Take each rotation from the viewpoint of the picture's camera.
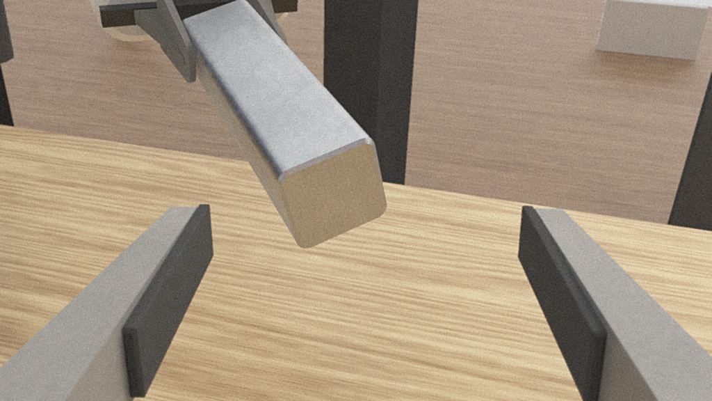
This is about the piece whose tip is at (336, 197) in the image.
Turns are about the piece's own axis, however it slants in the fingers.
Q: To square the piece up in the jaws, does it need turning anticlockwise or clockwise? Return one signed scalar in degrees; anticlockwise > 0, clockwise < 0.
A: -15

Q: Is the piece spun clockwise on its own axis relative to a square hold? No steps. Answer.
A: No
